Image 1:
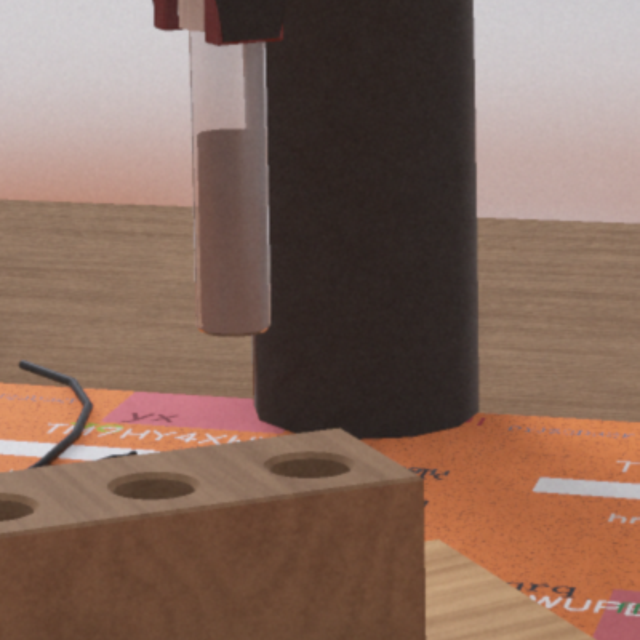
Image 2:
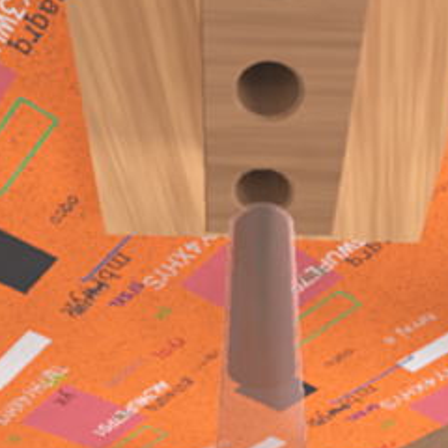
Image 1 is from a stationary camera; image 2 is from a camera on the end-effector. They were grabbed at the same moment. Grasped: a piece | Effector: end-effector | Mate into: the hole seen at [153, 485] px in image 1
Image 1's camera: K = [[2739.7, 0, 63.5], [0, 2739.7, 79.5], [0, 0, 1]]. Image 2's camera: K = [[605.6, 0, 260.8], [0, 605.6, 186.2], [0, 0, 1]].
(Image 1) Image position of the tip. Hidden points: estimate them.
(233, 328)
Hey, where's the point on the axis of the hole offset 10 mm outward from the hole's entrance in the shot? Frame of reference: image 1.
(152, 442)
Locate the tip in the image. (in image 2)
(261, 223)
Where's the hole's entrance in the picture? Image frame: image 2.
(268, 92)
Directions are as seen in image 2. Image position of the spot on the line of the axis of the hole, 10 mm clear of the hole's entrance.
(268, 111)
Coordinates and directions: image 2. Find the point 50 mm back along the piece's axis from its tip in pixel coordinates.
(261, 396)
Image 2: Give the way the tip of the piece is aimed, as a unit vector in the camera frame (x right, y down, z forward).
[0.00, -0.64, 0.77]
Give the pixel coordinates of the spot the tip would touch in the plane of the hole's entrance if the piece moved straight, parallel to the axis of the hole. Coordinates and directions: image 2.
(261, 147)
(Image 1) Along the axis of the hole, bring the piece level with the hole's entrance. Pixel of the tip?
(236, 476)
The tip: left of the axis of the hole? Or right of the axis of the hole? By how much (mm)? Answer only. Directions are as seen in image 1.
right, 18.5 mm
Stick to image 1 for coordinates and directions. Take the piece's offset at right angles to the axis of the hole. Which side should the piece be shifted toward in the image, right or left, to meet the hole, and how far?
Left, 18.5 mm
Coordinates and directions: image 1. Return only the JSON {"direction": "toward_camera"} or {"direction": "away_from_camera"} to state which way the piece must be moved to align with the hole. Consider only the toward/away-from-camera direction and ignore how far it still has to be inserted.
{"direction": "toward_camera"}
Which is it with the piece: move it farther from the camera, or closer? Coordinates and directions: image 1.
Move it closer to the camera, 6.0 mm.
